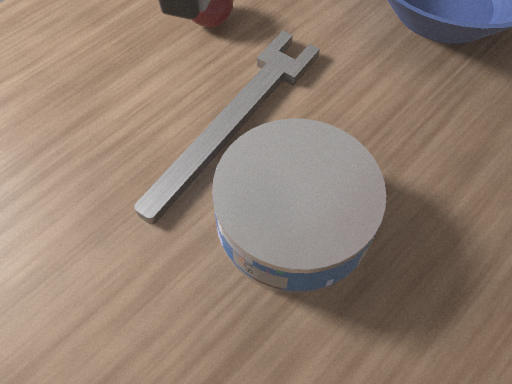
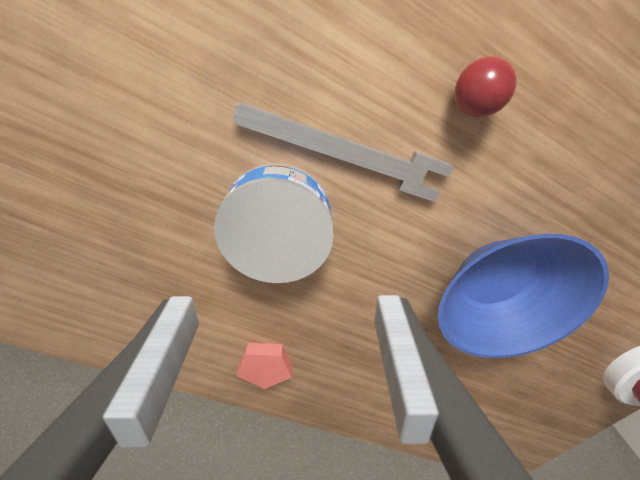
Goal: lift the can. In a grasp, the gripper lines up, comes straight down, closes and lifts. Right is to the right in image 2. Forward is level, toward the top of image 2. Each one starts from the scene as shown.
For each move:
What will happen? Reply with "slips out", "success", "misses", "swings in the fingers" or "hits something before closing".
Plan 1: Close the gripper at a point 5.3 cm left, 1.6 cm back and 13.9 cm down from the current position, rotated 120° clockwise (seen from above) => slips out
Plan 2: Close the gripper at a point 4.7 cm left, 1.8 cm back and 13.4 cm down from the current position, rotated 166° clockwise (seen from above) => hits something before closing
